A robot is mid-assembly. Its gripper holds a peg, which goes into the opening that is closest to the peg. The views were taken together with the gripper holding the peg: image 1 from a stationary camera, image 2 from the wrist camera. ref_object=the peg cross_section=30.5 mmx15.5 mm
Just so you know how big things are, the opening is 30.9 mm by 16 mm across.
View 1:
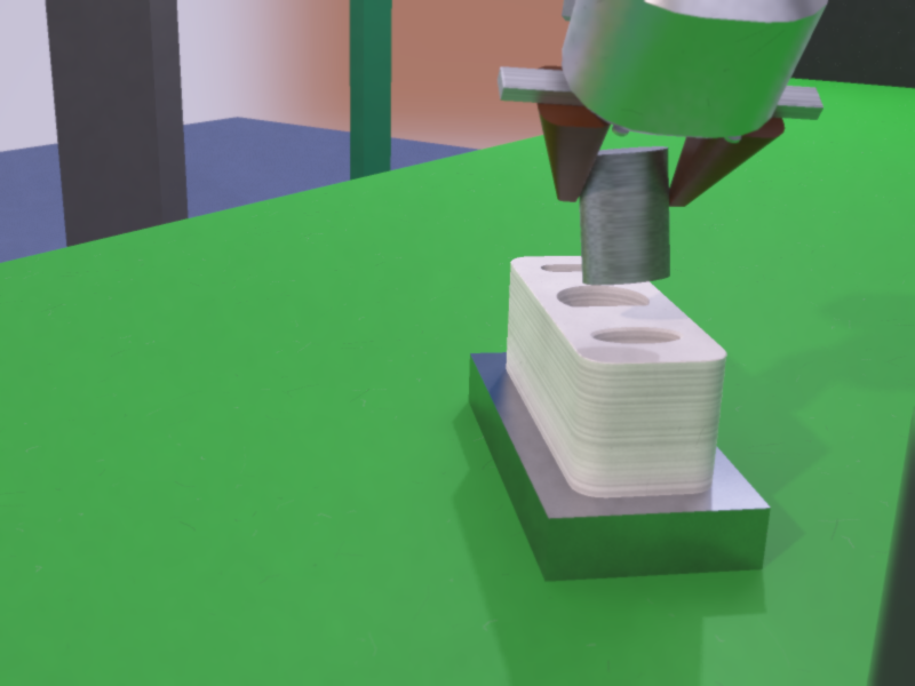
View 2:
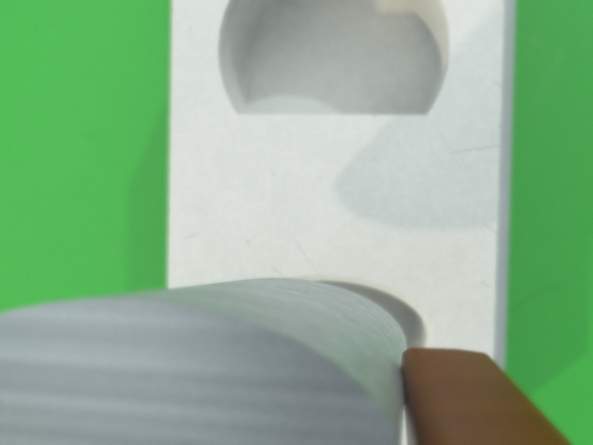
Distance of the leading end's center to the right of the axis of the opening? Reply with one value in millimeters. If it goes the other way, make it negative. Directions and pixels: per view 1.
-5.0
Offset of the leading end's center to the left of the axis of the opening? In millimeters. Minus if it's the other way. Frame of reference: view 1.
5.0
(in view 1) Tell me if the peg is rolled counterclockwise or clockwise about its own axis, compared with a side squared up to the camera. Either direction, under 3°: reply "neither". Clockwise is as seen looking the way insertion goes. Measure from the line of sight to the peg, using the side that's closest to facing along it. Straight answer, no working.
Counterclockwise
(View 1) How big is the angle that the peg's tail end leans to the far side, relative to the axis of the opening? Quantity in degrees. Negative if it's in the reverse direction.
3
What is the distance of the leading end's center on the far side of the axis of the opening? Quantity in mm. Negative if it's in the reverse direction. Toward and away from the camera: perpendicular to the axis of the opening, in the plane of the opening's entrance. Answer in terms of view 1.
1.3
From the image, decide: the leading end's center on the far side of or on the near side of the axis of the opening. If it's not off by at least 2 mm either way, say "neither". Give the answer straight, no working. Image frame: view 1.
neither
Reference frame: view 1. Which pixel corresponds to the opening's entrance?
(636,335)
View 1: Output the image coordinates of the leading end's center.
(626,279)
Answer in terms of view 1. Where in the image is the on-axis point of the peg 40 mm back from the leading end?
(623,160)
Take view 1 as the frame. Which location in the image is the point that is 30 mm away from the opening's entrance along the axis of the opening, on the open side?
(644,250)
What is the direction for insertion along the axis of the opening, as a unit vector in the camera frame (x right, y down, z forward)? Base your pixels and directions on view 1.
[-0.03, 0.94, 0.33]
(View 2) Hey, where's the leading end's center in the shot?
(281,340)
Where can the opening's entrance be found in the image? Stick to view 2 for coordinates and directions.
(325,333)
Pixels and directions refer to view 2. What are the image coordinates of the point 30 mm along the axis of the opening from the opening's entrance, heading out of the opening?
(309,390)
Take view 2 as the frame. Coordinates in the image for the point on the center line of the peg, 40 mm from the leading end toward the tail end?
(146,424)
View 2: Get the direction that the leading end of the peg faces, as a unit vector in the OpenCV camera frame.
[0.19, 0.06, 0.98]
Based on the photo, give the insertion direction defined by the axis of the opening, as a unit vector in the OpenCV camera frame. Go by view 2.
[0.11, -0.03, 0.99]
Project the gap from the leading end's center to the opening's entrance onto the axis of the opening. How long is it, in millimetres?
19.2 mm
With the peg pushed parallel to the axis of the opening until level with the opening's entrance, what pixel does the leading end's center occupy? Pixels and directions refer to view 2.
(297,314)
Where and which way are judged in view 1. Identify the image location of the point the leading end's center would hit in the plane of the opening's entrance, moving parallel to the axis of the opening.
(622,332)
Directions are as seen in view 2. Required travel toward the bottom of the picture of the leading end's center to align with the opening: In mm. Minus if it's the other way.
2.9
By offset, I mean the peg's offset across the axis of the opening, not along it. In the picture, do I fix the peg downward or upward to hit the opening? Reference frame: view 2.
Fix it downward in the picture.
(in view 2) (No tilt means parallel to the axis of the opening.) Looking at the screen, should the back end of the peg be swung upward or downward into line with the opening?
downward
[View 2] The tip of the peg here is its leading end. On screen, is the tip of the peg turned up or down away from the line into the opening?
down
